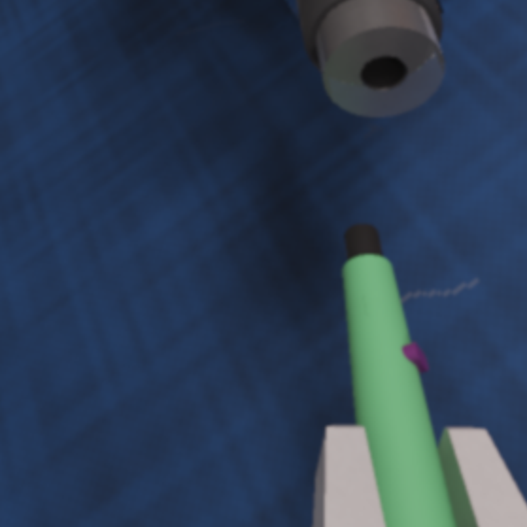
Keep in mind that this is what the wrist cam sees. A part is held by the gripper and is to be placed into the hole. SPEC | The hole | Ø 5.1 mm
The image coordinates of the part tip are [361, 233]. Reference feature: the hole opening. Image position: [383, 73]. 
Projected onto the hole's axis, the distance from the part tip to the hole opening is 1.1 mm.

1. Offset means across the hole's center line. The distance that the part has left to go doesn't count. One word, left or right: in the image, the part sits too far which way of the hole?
left
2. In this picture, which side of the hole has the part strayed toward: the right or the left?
It has strayed toward the left.
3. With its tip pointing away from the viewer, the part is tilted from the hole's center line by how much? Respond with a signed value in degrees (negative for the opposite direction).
-1.6
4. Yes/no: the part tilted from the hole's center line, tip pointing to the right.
yes
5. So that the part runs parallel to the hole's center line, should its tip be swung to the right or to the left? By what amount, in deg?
left, 1.7°
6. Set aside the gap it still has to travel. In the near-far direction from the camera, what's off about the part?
It's too far from the camera.
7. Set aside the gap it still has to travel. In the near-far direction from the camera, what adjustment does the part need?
Move it nearer the camera.
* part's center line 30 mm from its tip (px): [405, 496]
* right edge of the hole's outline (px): [405, 69]
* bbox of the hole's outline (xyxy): [361, 57, 405, 89]
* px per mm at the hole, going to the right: 8.7
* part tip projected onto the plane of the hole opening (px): [359, 226]
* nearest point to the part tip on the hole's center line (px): [385, 80]
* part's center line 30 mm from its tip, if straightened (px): [412, 491]
